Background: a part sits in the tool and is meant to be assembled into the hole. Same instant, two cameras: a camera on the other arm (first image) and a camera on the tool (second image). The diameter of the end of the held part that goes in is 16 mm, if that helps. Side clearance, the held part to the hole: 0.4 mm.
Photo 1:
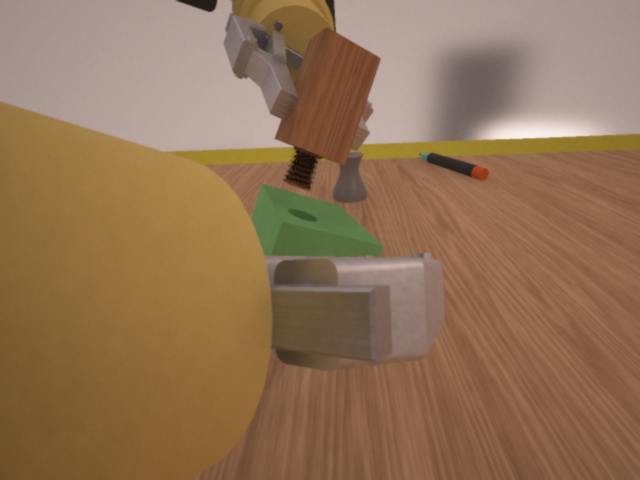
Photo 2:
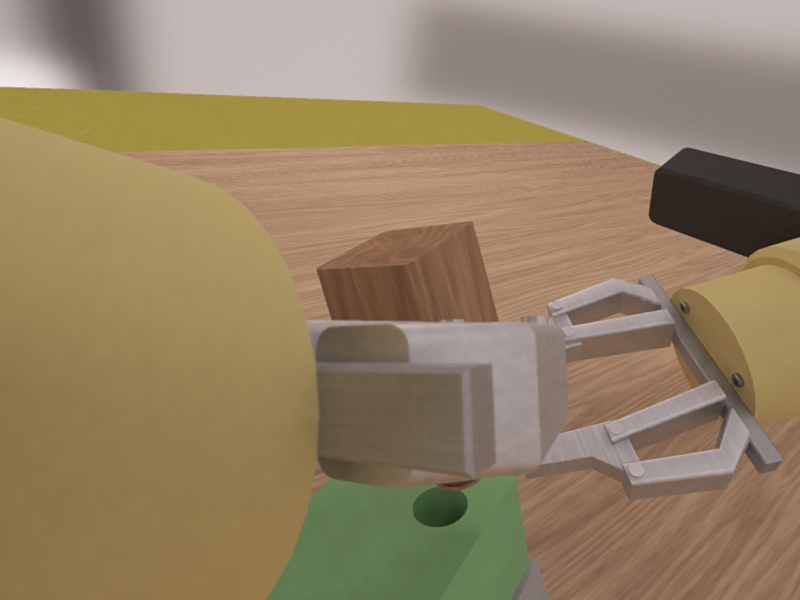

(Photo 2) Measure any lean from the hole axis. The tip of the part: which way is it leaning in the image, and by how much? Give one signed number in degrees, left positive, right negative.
-4°

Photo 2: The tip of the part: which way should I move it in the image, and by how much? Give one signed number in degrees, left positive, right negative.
4°

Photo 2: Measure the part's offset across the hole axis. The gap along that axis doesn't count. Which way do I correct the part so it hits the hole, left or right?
left

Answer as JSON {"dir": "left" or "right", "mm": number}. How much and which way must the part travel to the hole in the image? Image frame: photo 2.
{"dir": "left", "mm": 7.3}

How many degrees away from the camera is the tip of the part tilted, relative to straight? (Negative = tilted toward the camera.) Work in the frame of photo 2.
2°

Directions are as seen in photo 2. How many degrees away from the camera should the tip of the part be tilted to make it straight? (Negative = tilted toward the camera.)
-2°

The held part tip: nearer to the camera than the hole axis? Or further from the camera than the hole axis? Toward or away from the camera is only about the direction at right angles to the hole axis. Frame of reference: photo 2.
nearer

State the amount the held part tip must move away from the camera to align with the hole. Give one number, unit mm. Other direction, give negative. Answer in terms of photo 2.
4.9
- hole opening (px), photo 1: [303, 215]
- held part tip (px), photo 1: [296, 185]
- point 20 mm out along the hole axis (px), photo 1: [315, 180]
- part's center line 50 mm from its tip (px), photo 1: [331, 86]
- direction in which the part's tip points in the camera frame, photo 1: [-0.35, 0.91, 0.22]
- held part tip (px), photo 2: [458, 471]
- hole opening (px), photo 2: [439, 505]
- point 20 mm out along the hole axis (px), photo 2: [428, 449]
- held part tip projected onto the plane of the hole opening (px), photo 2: [466, 513]
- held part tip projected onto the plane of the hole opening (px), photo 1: [287, 211]
